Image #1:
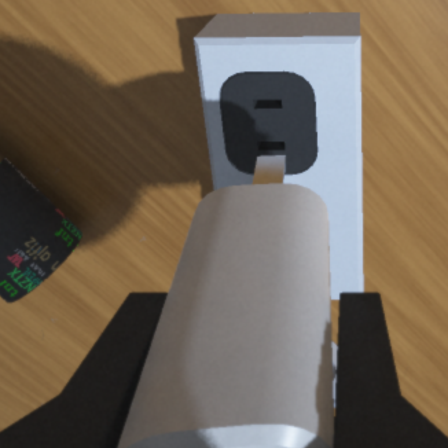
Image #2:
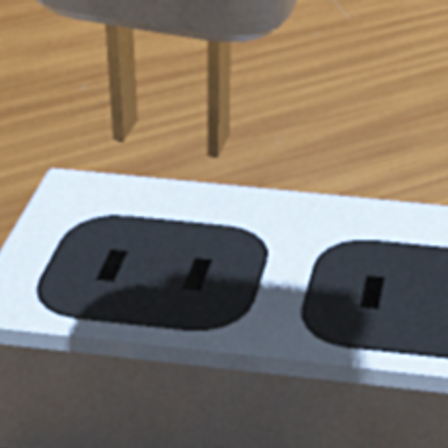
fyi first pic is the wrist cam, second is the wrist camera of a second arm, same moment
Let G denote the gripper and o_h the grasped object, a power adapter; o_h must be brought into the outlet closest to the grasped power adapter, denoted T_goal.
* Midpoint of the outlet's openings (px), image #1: (269, 125)
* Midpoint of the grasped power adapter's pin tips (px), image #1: (273, 179)
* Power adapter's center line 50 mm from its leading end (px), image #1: (241, 429)
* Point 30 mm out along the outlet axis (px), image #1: (243, 199)
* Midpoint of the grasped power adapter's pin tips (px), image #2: (172, 140)
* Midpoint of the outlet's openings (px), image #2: (154, 269)
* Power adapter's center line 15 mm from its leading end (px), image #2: (169, 24)
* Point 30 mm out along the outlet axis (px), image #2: (124, 67)
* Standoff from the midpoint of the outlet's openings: 18.5 mm
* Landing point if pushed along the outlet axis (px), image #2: (186, 255)
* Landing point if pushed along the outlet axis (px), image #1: (285, 137)
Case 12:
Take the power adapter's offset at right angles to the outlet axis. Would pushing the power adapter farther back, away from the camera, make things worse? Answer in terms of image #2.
Yes
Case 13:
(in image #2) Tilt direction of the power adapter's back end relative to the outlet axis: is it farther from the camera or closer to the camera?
Farther
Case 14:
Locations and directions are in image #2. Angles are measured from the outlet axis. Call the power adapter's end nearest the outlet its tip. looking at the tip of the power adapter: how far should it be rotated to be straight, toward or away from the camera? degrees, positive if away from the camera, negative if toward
+3°
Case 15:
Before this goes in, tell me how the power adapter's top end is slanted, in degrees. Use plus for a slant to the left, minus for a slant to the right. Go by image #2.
-5°
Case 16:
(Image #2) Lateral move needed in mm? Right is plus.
-4.8 mm
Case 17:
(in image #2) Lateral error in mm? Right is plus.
4.8 mm
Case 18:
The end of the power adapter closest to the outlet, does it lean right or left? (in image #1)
It leans left.
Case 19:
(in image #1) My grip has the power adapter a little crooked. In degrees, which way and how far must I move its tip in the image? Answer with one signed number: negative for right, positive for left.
-5°
